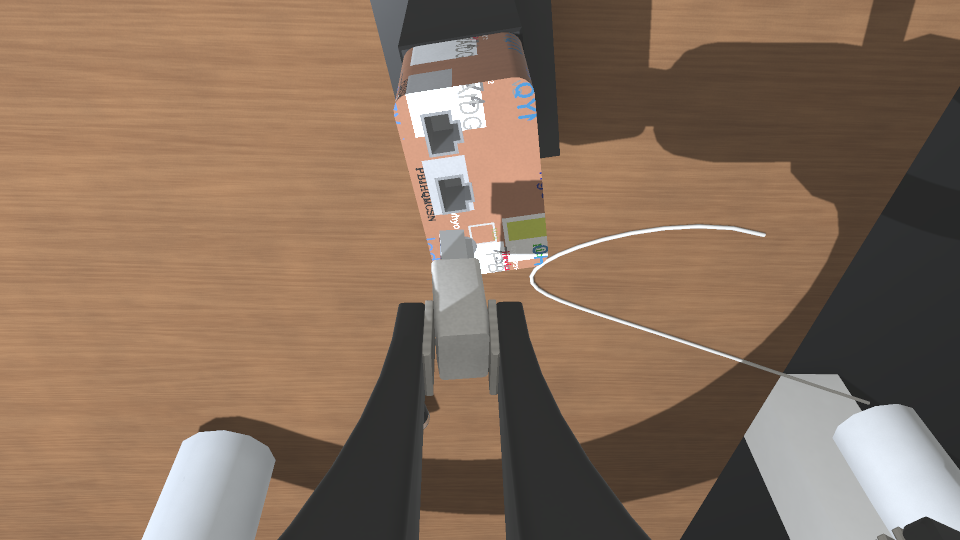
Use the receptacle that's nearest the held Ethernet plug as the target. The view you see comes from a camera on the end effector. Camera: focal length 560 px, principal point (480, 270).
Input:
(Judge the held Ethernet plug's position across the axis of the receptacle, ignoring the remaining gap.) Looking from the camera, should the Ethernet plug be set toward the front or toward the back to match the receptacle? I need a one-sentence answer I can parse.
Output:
It should be set toward the back.

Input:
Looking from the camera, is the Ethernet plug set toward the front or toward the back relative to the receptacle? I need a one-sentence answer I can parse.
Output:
It is set toward the front.

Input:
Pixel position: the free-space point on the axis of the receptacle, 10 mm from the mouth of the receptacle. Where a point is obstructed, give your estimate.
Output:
(452, 212)

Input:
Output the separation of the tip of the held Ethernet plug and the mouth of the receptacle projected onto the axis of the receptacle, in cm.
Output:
2.89 cm

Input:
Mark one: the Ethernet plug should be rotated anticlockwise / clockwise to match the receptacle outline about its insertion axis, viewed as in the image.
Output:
anticlockwise

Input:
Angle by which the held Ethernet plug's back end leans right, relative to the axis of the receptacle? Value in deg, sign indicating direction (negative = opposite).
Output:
+4

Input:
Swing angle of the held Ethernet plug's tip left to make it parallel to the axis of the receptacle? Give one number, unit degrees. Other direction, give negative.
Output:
-4

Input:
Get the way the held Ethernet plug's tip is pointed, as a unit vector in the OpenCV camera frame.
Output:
[-0.10, -0.64, 0.76]

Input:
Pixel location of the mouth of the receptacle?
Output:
(452, 195)

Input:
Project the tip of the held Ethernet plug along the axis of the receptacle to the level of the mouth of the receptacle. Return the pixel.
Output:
(452, 190)

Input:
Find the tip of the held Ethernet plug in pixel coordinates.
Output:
(451, 246)
